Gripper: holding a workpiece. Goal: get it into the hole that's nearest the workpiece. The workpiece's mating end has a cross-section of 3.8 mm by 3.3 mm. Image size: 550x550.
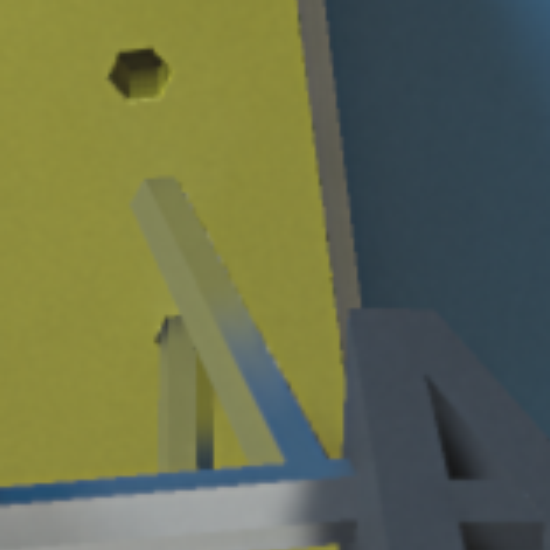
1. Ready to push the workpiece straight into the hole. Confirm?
Not yet. Tilt the workpiece's rear end 9.0° to the left and 12.9° further from the camera, pivoting on its tip. Turn it 8.3° anticlockwise, as seen from its rear end. Move the workpiece 1 mm to the left and 1 mm nearer to the camera. Then slide it straight in.
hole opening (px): [140, 75]
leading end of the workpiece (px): [159, 201]
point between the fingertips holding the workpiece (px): [163, 452]
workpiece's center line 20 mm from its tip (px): [217, 317]
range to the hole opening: 15.3 cm
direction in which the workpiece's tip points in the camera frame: [-0.16, -0.32, 0.93]
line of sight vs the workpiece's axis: 20.3°
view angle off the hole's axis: 27.9°
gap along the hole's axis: 15 mm
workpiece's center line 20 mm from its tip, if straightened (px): [157, 391]
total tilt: 15.7°
